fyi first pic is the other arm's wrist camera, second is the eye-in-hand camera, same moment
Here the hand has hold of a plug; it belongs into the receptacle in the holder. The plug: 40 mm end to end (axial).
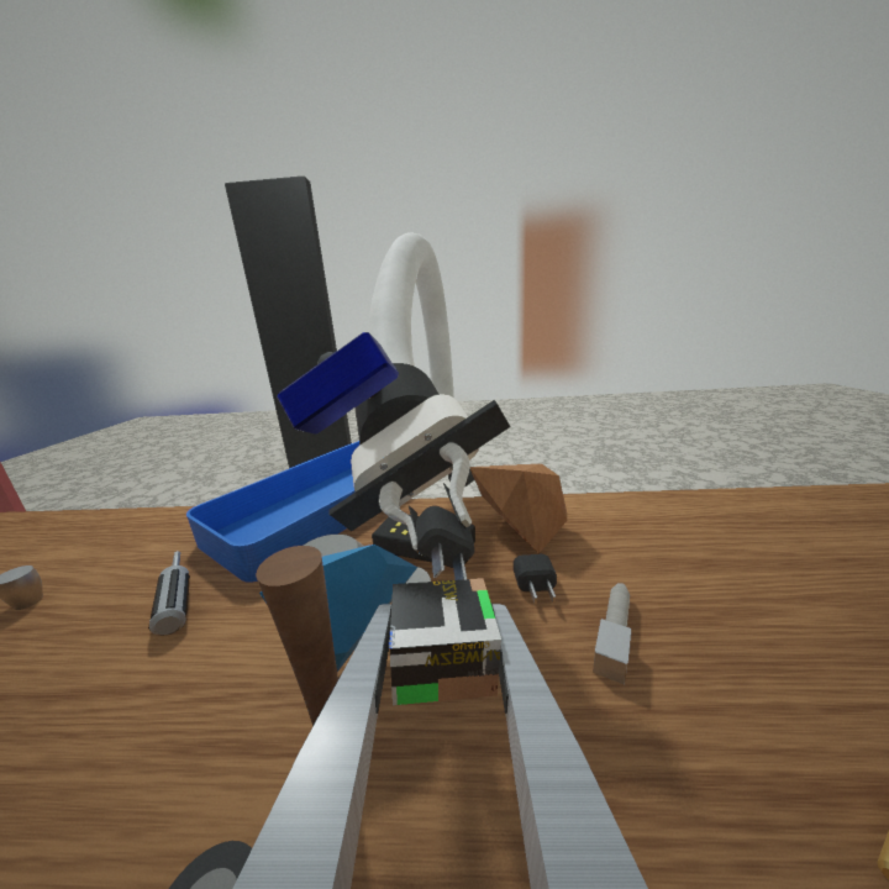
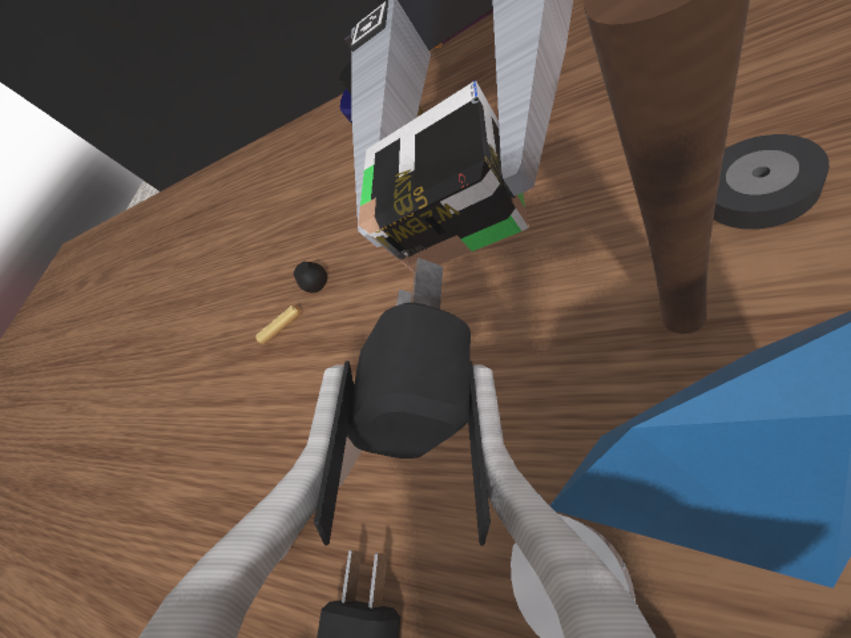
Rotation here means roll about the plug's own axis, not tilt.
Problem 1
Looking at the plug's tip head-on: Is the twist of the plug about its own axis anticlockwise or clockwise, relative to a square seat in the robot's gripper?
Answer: anticlockwise
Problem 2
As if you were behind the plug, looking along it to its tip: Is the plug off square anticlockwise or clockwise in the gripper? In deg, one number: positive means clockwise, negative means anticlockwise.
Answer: 22.9
